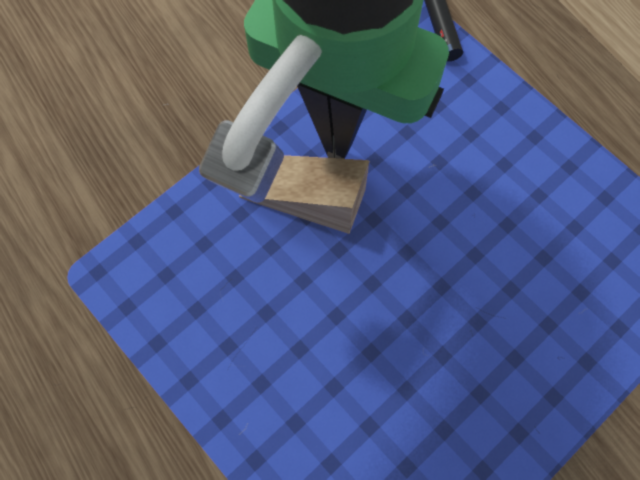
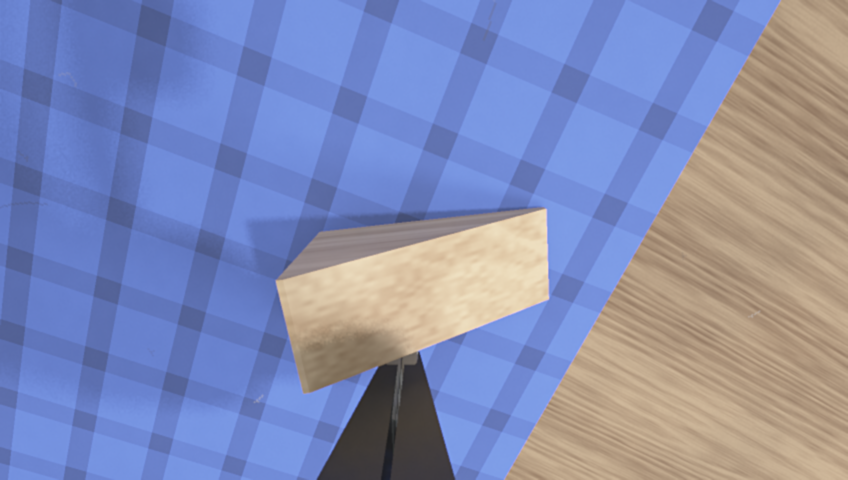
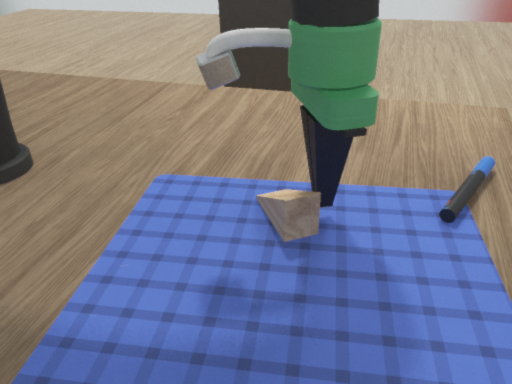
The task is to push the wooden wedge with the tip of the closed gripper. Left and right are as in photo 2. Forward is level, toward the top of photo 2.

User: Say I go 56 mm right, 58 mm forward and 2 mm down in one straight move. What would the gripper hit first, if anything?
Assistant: The wooden wedge
